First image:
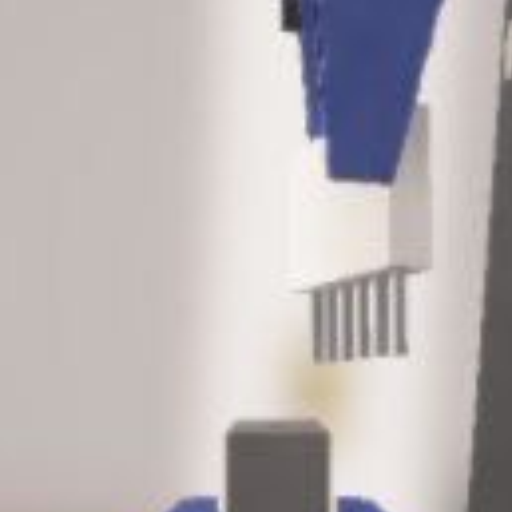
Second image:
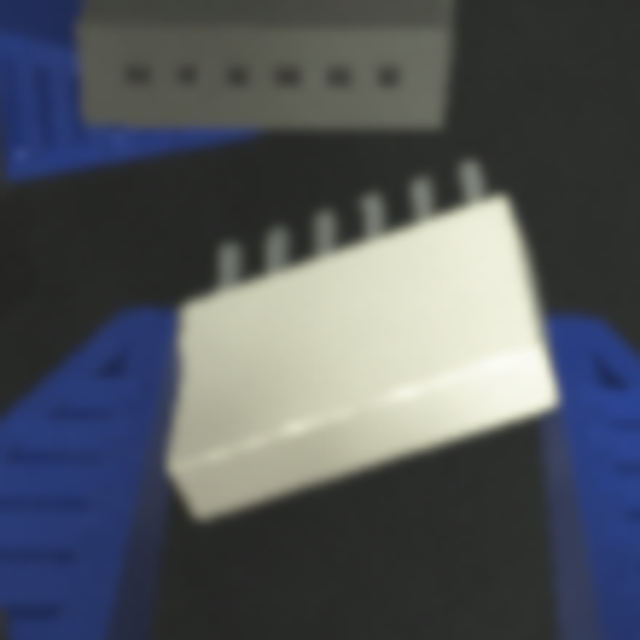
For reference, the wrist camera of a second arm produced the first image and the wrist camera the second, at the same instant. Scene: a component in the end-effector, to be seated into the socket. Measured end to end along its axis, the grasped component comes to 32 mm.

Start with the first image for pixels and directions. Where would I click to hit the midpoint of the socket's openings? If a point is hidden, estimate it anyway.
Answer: (277,425)

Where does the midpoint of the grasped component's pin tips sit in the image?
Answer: (353,360)

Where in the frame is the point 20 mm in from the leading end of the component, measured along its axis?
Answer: (353,215)

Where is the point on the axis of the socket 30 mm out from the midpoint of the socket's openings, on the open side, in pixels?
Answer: (277,190)

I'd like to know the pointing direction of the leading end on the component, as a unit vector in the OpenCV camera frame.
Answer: [-0.01, 0.99, -0.13]

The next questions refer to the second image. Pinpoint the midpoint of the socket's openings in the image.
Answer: (263,78)

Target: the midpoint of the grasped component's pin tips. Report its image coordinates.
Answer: (350,211)

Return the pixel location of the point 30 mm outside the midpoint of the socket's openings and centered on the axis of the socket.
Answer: (244,251)

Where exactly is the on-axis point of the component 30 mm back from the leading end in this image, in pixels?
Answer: (362,421)

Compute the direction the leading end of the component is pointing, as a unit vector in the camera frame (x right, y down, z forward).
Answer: [-0.05, -0.44, 0.90]

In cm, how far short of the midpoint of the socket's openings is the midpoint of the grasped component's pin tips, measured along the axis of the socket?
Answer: 0.83 cm

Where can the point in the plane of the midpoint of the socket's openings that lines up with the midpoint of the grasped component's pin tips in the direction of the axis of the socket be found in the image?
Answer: (350,166)

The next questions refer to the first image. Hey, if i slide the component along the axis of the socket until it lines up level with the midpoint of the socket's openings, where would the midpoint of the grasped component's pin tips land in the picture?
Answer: (354,421)

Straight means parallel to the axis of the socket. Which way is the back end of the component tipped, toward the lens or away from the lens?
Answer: Away from the lens

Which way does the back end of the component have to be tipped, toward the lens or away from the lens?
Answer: Toward the lens

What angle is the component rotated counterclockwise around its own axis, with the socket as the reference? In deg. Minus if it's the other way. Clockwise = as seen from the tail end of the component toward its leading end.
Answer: 22

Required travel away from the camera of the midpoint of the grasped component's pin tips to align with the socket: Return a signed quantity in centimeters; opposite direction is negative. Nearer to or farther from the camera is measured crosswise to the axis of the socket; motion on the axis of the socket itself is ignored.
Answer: -0.94

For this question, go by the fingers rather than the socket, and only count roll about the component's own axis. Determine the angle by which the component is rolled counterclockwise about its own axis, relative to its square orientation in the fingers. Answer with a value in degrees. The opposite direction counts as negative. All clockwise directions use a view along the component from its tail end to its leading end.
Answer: 22
